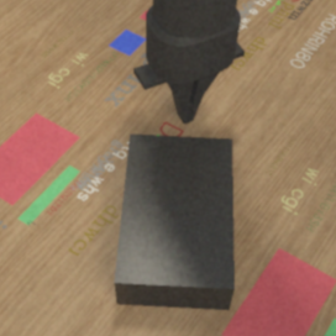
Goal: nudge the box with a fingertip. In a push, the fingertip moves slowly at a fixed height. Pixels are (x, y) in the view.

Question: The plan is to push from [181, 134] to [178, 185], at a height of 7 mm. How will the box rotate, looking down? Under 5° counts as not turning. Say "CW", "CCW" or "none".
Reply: none
